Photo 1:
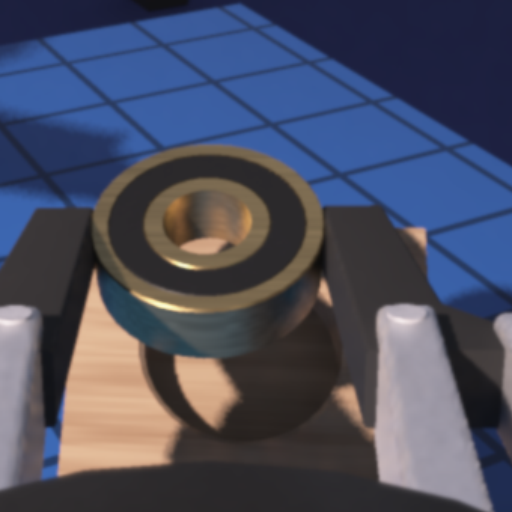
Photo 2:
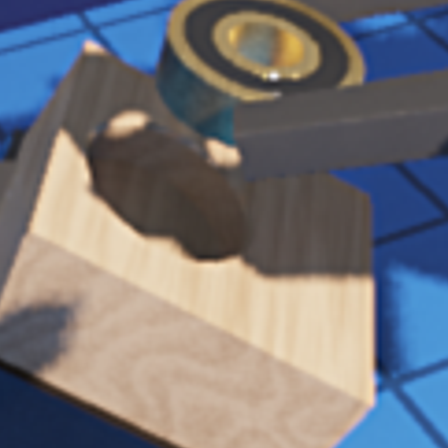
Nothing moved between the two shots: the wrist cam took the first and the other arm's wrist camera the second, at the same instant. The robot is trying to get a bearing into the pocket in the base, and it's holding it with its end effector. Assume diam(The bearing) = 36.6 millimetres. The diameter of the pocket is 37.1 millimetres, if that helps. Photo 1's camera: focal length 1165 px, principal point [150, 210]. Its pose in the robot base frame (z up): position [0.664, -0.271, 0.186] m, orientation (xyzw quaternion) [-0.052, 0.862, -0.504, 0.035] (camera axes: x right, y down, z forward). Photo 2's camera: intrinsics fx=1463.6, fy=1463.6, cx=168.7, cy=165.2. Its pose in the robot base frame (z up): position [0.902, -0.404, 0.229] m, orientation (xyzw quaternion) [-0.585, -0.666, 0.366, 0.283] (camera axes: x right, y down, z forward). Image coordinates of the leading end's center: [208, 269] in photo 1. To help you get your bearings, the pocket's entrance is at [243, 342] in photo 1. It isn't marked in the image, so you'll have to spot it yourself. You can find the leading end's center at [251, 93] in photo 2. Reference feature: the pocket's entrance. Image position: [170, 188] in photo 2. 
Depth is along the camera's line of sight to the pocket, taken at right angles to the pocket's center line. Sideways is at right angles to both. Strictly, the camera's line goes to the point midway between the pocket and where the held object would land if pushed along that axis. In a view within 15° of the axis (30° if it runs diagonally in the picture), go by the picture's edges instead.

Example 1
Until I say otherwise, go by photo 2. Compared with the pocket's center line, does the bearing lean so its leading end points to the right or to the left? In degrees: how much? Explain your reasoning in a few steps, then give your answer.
Leading end at [251, 93]
10 mm back along its center line: [265, 49]
If it were straight, that would be at [280, 54]
The difference has a component of 15.0 px to the left
At about 5.54 px/mm, that's 15.0 / 5.54 = 2.7 mm
Its rear end leans asin(2.7 / 10) = 16° that way, so its leading end points to the right
So: 16 deg right
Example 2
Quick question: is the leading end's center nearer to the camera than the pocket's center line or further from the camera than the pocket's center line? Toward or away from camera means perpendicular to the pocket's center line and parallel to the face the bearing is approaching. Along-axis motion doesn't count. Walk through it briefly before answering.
Photo 2: leading end at [251, 93], pocket at [170, 188]
Photo 1: leading end at [208, 269], pocket at [243, 342]
Let g be the gap along the axis, d the offset away from photo 2's camera, and s the offset to the right in photo 2
s ≈ 1.5 mm
In photo 2 it looks 22.9 mm out along the axis: 0.83 g + 0.55 d = 22.9
In photo 1 it looks -6.3 mm across the axis (right is positive): 0.97 d - 0.23 s = -6.3
Solving: g = 31.7 mm, d = -6.1 mm
So: nearer
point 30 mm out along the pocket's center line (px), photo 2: [249, 82]
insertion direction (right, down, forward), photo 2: [-0.50, 0.68, 0.54]
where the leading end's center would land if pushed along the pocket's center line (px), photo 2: [166, 207]
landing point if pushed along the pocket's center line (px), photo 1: [209, 340]
